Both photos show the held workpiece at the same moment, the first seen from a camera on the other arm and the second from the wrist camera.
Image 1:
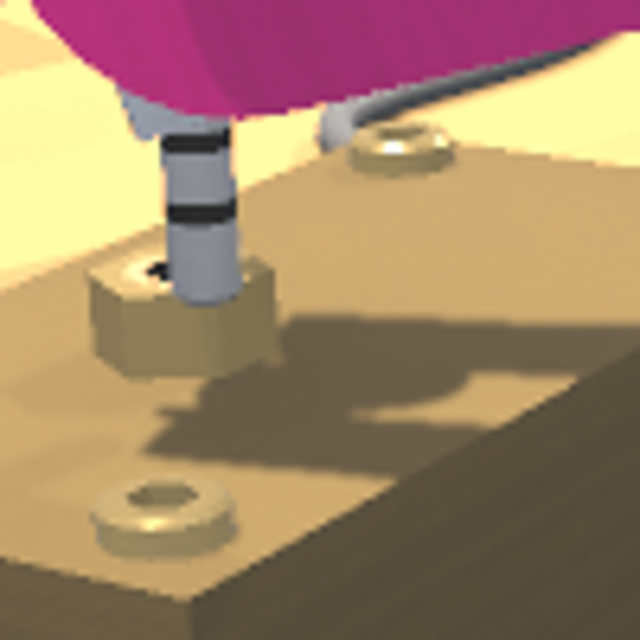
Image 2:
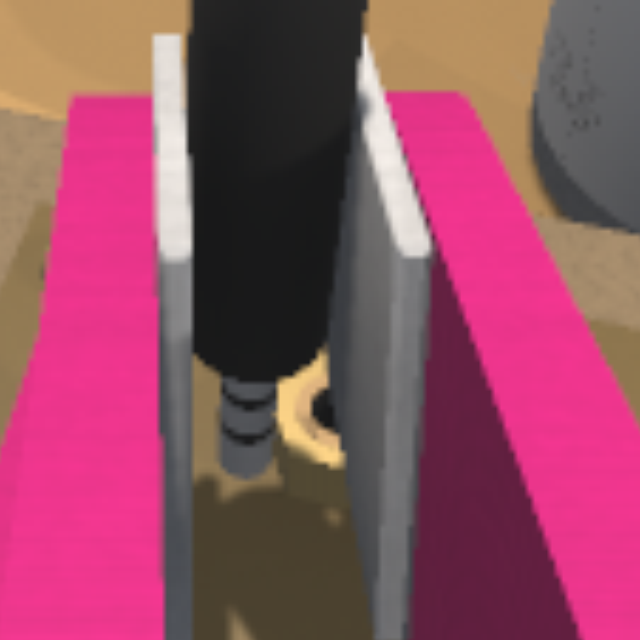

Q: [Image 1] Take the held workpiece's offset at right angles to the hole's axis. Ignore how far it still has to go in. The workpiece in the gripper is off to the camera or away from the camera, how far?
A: To the camera, 8 mm.
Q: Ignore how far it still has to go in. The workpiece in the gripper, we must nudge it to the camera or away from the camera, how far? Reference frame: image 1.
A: Away from the camera, 8 mm.
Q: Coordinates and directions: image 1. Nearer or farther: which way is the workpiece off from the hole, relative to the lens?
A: Nearer
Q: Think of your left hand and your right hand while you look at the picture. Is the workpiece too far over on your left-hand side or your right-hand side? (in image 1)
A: It's too far over on the right-hand side.
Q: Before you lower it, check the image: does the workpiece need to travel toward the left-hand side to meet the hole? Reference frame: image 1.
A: Yes
